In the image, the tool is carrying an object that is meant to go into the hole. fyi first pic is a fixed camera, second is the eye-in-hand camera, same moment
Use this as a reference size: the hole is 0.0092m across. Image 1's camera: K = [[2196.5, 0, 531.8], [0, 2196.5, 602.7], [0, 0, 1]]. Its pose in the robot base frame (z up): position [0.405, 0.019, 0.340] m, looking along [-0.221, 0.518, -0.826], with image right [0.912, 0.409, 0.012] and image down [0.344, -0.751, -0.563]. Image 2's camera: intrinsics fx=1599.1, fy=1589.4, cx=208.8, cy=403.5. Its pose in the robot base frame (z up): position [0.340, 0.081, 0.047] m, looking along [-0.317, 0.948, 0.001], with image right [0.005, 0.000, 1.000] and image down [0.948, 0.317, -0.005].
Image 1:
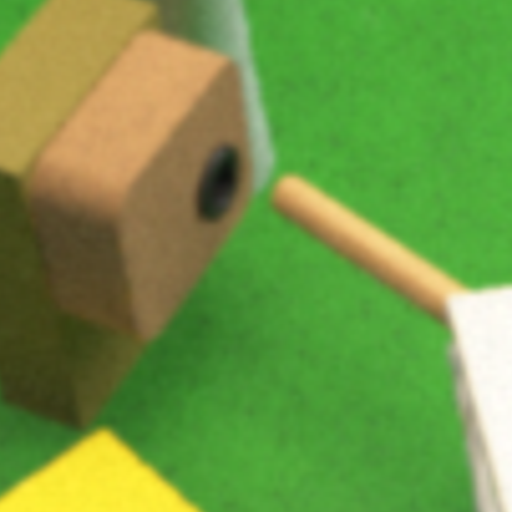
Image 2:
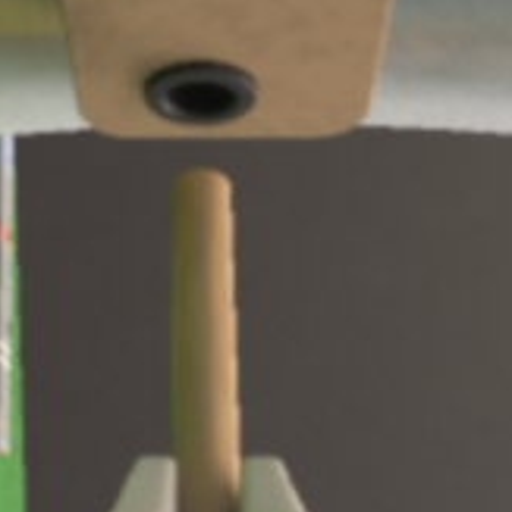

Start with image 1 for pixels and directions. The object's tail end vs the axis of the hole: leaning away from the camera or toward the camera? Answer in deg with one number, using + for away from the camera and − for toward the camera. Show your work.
If it were straight, the object would be seen about 68° from end-on
It's seen about 57° from end-on
Its tail end leans 68 - 57 = 11° toward the camera, so its tip points away from the camera
So: -11
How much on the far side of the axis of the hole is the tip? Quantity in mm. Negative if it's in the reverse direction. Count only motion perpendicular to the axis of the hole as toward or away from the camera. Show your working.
Image 1: tip at (284, 193), hole at (223, 184)
Image 2: tip at (200, 189), hole at (200, 100)
Let g be the gap along the axis, d the offset away from image 1's camera, and s the offset downward in image 1
s ≈ -2.0 mm
In image 1 it looks 11.1 mm out along the axis: 0.91 g + 0.4 d = 11.1
In image 2 it looks 0.0 mm across the axis (right is positive): -0.76 d - 0.65 s = 0.0
Solving: g = 11.4 mm, d = 1.7 mm
So: 1.7
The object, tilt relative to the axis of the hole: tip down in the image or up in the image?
up
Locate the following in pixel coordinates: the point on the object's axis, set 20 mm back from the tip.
(362, 246)
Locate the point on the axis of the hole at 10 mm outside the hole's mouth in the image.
(271, 201)
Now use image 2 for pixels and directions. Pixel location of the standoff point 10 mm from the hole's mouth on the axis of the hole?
(200, 169)
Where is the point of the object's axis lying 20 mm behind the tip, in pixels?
(203, 308)
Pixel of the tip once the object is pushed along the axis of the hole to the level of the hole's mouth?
(200, 110)
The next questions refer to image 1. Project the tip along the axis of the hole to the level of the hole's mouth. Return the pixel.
(230, 175)
